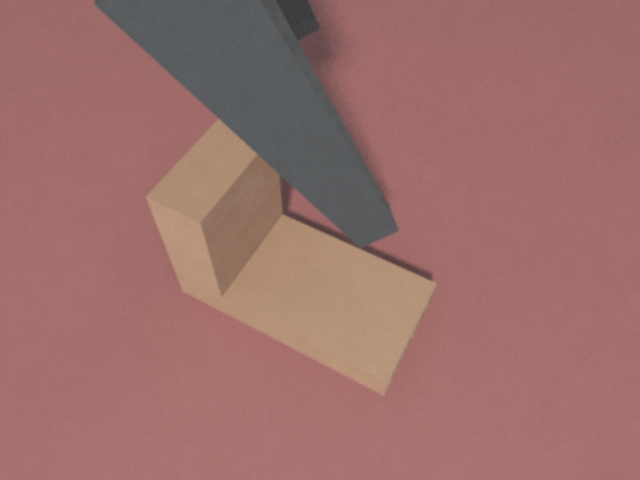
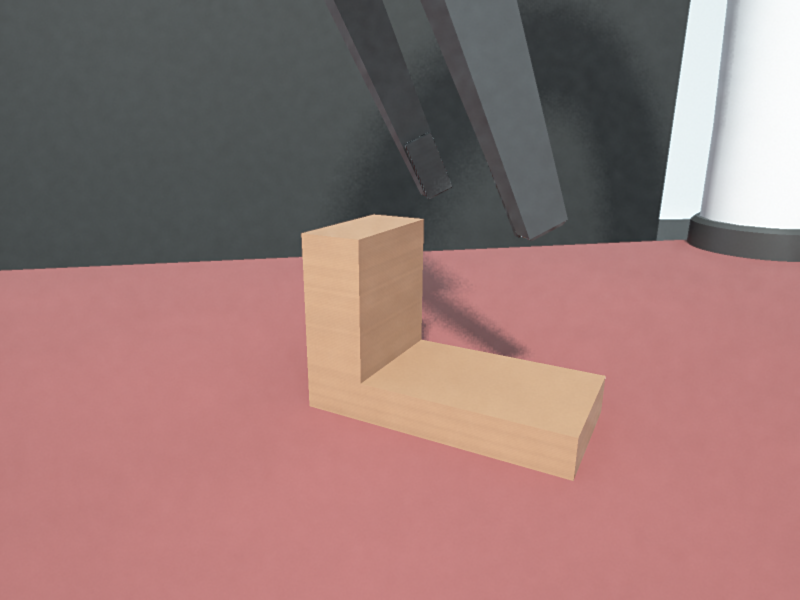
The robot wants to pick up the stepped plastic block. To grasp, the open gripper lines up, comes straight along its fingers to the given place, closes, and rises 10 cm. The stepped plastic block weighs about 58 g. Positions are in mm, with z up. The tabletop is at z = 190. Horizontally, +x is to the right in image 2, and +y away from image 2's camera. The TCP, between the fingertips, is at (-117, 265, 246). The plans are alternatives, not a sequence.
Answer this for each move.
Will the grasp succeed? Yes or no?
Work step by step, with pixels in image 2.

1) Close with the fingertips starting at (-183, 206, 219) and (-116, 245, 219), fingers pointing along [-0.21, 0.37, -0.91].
Open fingertips: (229, 354) and (486, 305)
Their height above the table: 29 mm
Way in: clear.
The fingers overlap it by 5 mm from their tips.
They only catch its edge, so the first finger pushes it aside.
Answer: No

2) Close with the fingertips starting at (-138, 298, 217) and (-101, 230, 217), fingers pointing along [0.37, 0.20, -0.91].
Open fingertips: (411, 267) and (548, 326)
Their height above the table: 27 mm
Way in: clear.
The fingers overlap it by 30 mm from their tips.
They only catch its edge, so the first finger pushes it aside.
Answer: No

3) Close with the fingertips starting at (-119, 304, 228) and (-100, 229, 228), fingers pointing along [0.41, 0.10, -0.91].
Open fingertips: (459, 236) and (554, 289)
Their height above the table: 38 mm
Way in: clear.
Between the pads: nothing. They close 13 mm to the side of it.
Answer: No

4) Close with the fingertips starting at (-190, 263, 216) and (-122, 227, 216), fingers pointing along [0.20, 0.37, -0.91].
Open fingertips: (256, 295) and (473, 335)
Their height above the table: 26 mm
Way in: clear.
The fingers overlap it by 31 mm from their tips.
Width at the pads: 17 mm
Once gripped, the pads press on it head-on.
Weight: about 58 g
Center of mass: (414, 345)
The pads can hold that.
Answer: Yes

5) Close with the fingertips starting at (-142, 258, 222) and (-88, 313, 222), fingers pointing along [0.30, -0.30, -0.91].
Open fingertips: (400, 282) and (530, 248)
Their height above the table: 32 mm
Way in: a finger hits the stepped plastic block at (371, 215).
Answer: No

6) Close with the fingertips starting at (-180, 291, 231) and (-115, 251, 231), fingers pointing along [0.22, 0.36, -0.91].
Open fingertips: (299, 236) and (490, 262)
Their height above the table: 41 mm
Way in: clear.
The fingers overlap it by 15 mm from their tips.
Width at the pads: 19 mm
Once gripped, the pads press on it about 5° from head-on.
Weight: about 58 g
Center of mass: (414, 345)
The pads can hold that.
Answer: Yes

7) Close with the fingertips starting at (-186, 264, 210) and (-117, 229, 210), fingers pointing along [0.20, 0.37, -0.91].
Open fingertips: (272, 311) and (487, 353)
Their height above the table: 20 mm
Way in: clear.
The fingers overlap it by 38 mm from their tips.
Width at the pads: 17 mm
Once gripped, the pads press on it head-on.
Weight: about 58 g
Center of mass: (414, 345)
The pads can hold that.
Answer: Yes

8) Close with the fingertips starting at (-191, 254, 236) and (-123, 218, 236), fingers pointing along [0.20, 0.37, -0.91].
Open fingertips: (240, 243) and (476, 273)
Their height above the table: 46 mm
Way in: clear.
The fingers overlap it by 9 mm from their tips.
Width at the pads: 17 mm
Once gripped, the pads press on it head-on.
Weight: about 58 g
Center of mass: (414, 345)
The pads can hold that.
Answer: Yes
